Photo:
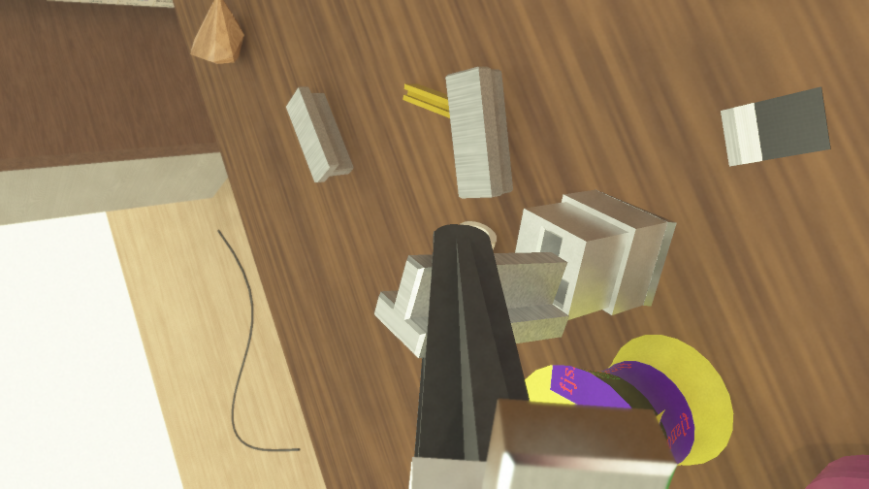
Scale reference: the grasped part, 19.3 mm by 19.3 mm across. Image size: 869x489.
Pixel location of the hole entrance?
(545, 263)
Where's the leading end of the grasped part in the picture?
(550, 288)
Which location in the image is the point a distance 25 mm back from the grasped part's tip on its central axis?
(484, 293)
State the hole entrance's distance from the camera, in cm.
21.2 cm
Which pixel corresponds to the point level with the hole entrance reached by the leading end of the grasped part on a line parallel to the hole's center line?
(603, 274)
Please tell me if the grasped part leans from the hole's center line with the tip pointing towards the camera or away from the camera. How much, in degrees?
5° away
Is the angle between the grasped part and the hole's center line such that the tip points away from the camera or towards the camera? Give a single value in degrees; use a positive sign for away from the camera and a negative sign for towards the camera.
5
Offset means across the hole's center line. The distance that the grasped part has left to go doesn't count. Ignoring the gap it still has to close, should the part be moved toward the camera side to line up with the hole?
No
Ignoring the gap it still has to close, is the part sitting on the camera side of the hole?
Yes
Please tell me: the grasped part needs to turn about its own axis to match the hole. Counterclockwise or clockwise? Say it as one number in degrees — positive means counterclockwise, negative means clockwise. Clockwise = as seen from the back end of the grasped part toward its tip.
1
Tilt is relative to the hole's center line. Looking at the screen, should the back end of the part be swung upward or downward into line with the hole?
downward
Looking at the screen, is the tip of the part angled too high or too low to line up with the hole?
Too low
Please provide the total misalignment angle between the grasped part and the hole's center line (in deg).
9
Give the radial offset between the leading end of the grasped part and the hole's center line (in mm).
24.0
